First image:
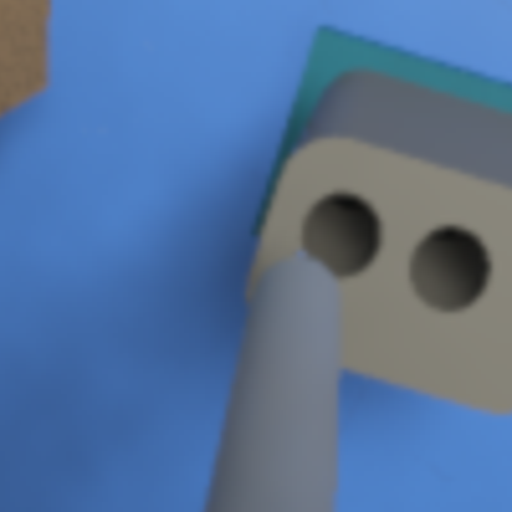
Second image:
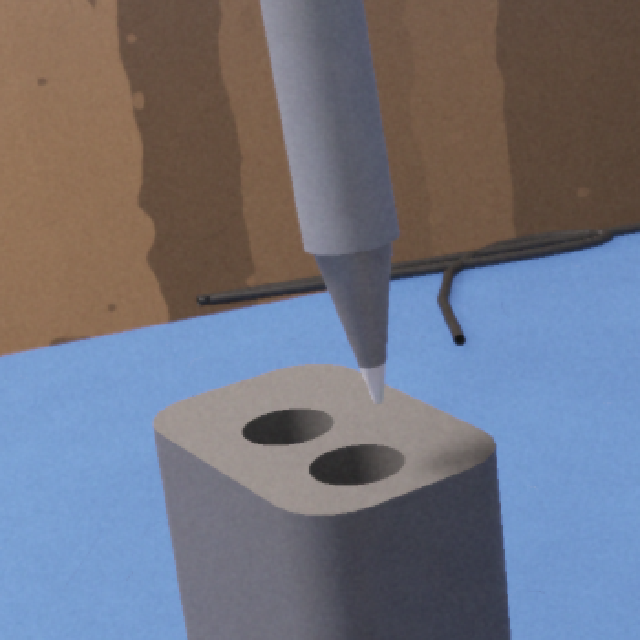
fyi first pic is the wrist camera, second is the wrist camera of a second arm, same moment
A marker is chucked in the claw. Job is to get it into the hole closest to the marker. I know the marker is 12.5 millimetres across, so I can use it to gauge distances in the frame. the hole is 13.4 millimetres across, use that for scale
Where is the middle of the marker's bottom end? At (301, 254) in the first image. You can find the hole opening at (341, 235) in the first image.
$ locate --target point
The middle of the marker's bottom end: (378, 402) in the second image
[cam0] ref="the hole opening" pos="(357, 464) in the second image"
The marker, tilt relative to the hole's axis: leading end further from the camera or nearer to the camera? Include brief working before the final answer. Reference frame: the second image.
If it were straight, the marker would be seen about 68° from end-on
It's seen about 70° from end-on
Its tail end leans 70 - 68 = 2° further from the camera, so its leading end points nearer to the camera
So: nearer
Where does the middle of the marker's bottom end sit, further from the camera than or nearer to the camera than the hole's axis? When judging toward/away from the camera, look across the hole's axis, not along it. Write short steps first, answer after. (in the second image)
The second image: leading end at (378, 402), hole at (357, 464)
The first image: leading end at (301, 254), hole at (341, 235)
Let g be the gap along the axis, d the offset away from the second image's camera, and s the offset to the right in the second image
s ≈ 3.8 mm
In the second image it looks 7.9 mm out along the axis: 0.91 g + 0.41 d = 7.9
In the first image it looks -5.2 mm across the axis (right is positive): 0.84 d - 0.54 s = -5.2
Solving: g = 10.4 mm, d = -3.7 mm
So: nearer
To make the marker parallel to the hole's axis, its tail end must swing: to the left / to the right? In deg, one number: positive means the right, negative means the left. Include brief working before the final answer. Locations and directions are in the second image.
Leading end at (378, 402)
50 mm back along its center line: (316, 30)
If it were straight, that would be at (339, 30)
The difference has a component of 22.3 px to the left
At about 8.09 px/mm, that's 22.3 / 8.09 = 2.8 mm
Its tail end leans asin(2.8 / 50) = 3° that way, so its leading end points to the right
So: +3
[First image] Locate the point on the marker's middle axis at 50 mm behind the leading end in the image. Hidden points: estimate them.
(285, 385)
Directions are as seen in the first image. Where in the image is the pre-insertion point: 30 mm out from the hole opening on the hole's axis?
(324, 298)
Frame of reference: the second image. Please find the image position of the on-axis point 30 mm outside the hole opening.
(333, 258)
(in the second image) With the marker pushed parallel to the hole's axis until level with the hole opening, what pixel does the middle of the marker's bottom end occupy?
(386, 472)
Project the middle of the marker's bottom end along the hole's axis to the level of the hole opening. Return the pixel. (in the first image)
(308, 234)
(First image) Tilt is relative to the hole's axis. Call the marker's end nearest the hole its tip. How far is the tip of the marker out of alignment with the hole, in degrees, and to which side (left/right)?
4 degrees, left
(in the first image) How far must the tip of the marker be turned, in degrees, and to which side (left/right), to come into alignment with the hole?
4 degrees, right
